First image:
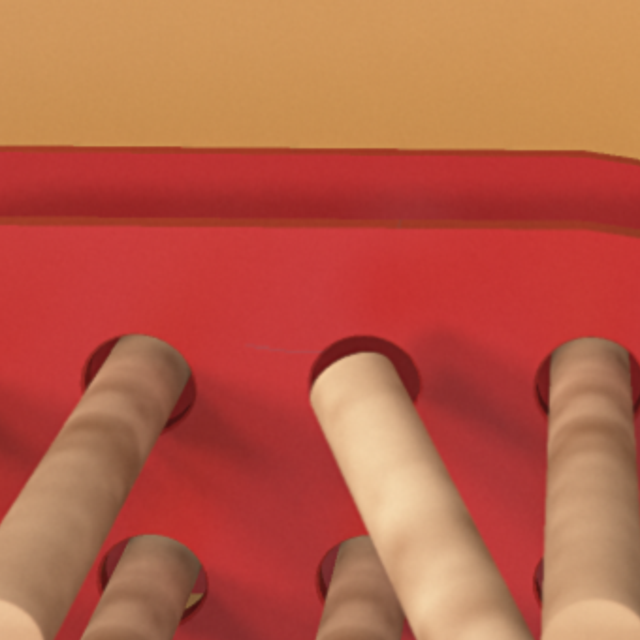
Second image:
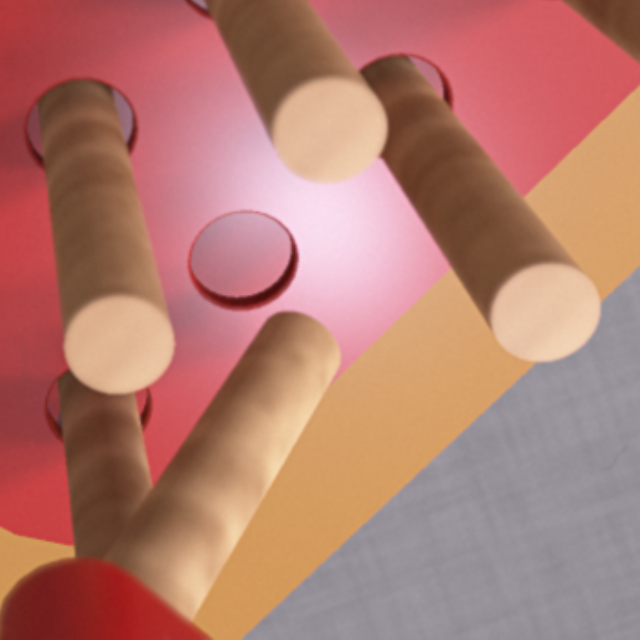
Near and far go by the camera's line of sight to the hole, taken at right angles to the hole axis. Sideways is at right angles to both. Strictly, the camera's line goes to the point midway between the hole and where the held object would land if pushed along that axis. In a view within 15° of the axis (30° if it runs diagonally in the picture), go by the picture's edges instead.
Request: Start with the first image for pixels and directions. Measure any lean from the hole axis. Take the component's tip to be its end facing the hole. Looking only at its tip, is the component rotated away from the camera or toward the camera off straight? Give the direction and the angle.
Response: Toward the camera, 13°
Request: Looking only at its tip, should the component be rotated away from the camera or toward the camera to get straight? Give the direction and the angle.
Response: Away from the camera, 13°
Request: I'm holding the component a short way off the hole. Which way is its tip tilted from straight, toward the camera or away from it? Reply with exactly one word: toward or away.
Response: toward
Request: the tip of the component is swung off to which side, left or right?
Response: left
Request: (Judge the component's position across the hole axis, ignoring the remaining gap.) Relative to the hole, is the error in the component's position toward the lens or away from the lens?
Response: Toward the lens
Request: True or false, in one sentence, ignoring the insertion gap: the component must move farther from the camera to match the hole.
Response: True, it must move farther from the camera.
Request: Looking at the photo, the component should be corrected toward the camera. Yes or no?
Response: No
